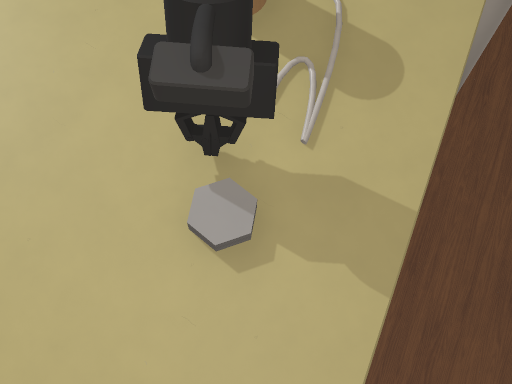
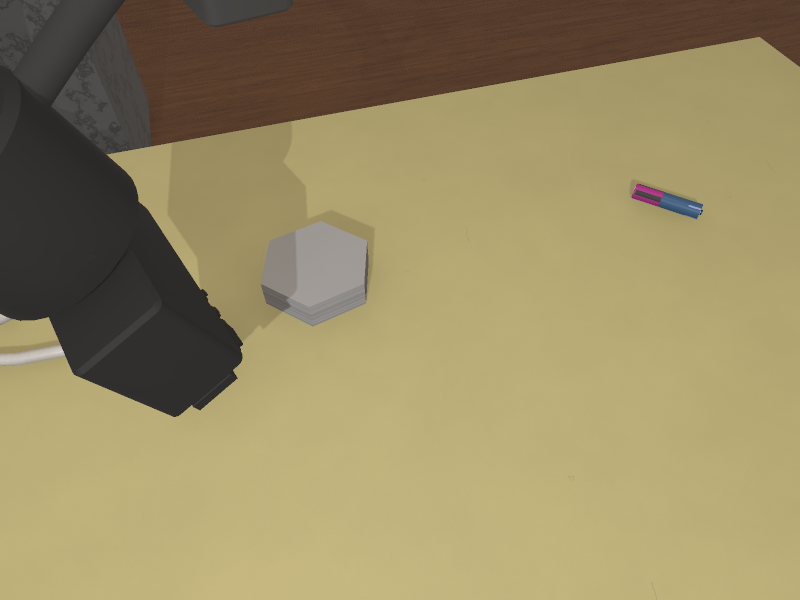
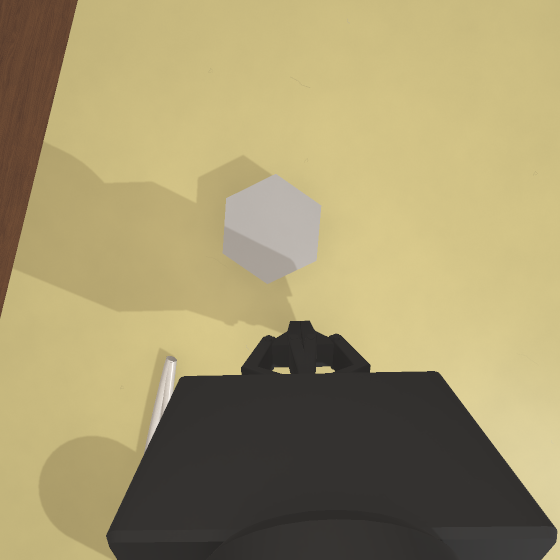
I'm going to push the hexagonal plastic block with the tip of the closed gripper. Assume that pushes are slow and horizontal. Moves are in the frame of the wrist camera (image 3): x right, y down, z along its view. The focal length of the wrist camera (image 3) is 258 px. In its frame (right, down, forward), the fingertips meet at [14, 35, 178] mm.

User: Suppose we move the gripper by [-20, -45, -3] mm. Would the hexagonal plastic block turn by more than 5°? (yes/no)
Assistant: yes
